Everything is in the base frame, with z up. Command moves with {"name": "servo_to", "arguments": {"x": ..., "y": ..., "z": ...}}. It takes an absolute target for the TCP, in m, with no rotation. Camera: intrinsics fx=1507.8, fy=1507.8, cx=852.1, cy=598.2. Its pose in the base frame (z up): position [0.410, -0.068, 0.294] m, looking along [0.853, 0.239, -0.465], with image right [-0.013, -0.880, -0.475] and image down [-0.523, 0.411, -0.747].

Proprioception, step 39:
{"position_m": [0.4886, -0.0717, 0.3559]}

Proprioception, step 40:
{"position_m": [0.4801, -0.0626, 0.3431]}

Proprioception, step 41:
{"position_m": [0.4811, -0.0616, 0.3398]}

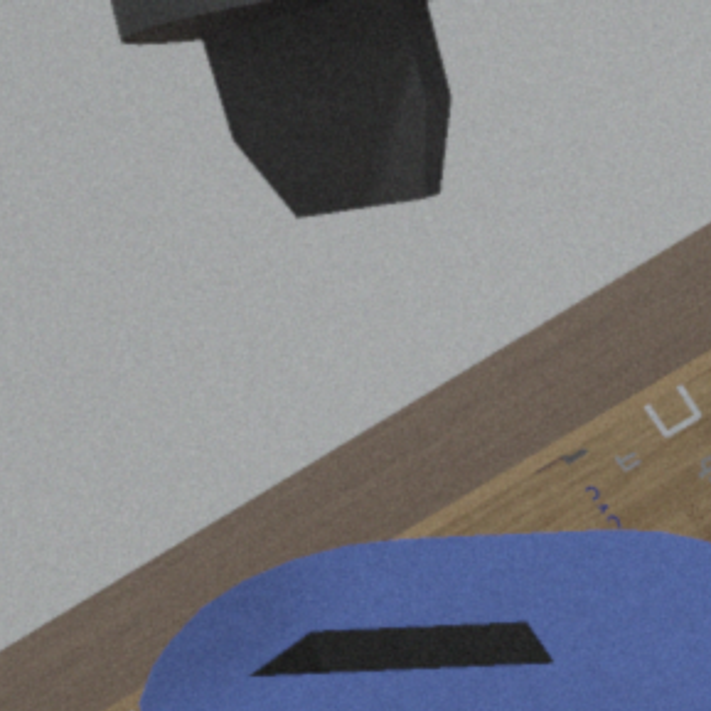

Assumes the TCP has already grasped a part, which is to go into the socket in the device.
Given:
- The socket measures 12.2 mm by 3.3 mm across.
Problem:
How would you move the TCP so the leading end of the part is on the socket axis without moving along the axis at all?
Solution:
{"name": "servo_to", "arguments": {"x": 0.4741, "y": -0.0616, "z": 0.3398}}

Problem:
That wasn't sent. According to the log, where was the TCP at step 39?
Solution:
[0.4886, -0.0717, 0.3559]

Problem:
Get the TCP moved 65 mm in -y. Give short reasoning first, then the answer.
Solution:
Now at [0.4811, -0.0616, 0.3398]
Move by [0.0000, -0.0650, 0.0000]
x: 0.4811 + 0.0000 = 0.4811
y: -0.0616 - 0.0650 = -0.1266
z: 0.3398 + 0.0000 = 0.3398
=> {"name": "servo_to", "arguments": {"x": 0.4811, "y": -0.1266, "z": 0.3398}}
